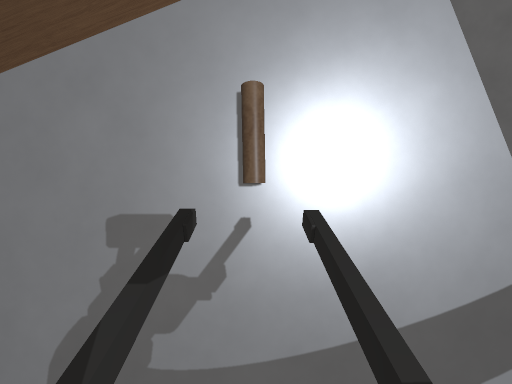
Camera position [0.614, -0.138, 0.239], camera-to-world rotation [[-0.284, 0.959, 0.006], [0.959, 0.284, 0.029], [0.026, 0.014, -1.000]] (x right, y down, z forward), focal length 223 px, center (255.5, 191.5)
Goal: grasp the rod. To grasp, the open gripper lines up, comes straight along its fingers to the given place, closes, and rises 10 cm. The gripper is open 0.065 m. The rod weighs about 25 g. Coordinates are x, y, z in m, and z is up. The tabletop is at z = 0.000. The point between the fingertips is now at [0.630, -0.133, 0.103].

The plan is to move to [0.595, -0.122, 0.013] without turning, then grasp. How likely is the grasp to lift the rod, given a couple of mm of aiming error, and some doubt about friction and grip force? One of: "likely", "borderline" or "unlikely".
likely

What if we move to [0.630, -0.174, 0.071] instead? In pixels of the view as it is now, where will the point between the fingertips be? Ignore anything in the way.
[197, 196]

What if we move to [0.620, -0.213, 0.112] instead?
[116, 160]
